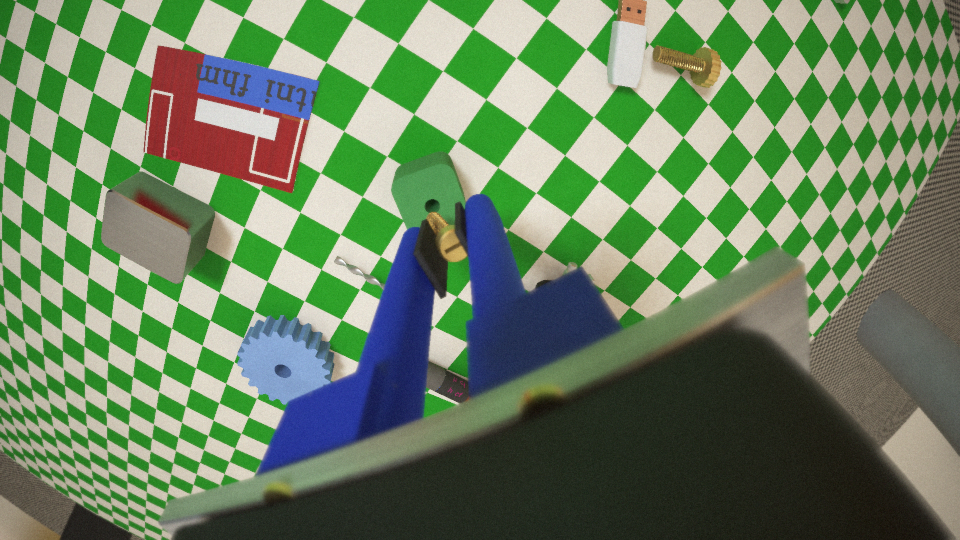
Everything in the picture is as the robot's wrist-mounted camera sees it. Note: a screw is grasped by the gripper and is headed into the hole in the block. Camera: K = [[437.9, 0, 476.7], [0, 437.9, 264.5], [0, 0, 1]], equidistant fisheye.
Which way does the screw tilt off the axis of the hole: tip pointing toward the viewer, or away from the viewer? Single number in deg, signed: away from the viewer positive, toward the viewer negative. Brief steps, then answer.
Tip at (433,219)
30 mm back along its center line: (454,244)
If it were straight, that would be at (434,254)
The difference has a component of 7.9 px toward the viewer
At about 2.78 px/mm, that's 7.9 / 2.78 = 2.8 mm
Its back end leans asin(2.8 / 30) = 5° that way, so its tip points away from the viewer
So: 5
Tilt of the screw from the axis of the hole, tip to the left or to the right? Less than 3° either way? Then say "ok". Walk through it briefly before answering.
Tip at (433,219)
30 mm back along its center line: (454,244)
If it were straight, that would be at (434,254)
The difference has a component of 20.7 px to the right
At about 3.1 px/mm, that's 20.7 / 3.1 = 6.7 mm
Its back end leans asin(6.7 / 30) = 13° that way, so its tip points to the left
So: left
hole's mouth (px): (432,206)
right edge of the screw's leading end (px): (440,218)
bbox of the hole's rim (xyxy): [424, 199, 440, 213]
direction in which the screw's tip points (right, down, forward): [-0.32, -0.37, 0.87]
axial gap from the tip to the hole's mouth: 15.0 mm
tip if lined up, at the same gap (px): (432,220)
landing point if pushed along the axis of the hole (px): (433,205)
